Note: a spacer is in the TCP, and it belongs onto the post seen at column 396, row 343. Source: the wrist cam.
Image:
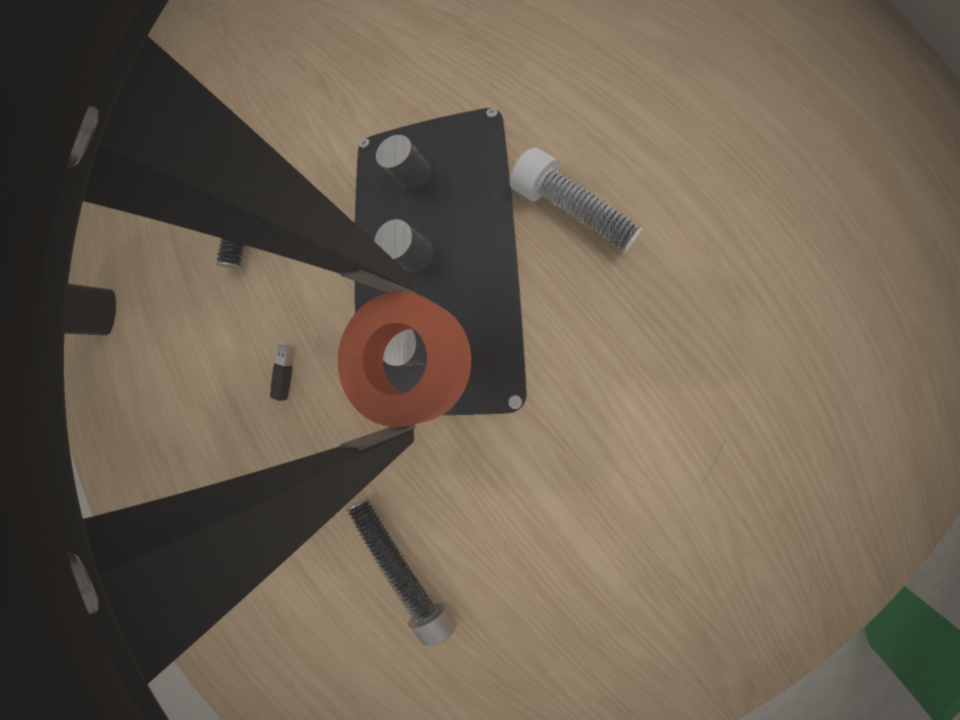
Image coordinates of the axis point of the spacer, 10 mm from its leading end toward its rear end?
[399, 359]
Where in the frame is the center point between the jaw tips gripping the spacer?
[406, 360]
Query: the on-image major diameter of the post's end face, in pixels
44
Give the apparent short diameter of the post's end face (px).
39
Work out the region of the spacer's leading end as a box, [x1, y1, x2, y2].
[359, 301, 470, 422]
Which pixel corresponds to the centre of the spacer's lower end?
[411, 361]
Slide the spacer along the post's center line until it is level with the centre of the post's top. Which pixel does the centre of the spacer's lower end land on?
[440, 361]
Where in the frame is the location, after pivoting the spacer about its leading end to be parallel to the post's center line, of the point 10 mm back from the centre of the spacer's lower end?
[399, 361]
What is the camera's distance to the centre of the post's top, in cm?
17.3 cm
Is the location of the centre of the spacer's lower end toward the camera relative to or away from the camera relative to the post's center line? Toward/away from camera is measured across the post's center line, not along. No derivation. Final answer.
toward
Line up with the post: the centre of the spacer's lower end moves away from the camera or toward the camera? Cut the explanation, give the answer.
away
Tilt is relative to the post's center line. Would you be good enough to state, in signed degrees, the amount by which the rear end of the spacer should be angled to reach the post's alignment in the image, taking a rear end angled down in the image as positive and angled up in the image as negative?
+4°
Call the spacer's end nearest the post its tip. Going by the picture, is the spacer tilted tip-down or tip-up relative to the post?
tip-down
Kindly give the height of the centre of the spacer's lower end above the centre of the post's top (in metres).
0.0308
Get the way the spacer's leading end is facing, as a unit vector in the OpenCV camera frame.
[0.24, 0.06, 0.97]
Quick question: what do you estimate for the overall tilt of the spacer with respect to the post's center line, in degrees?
4
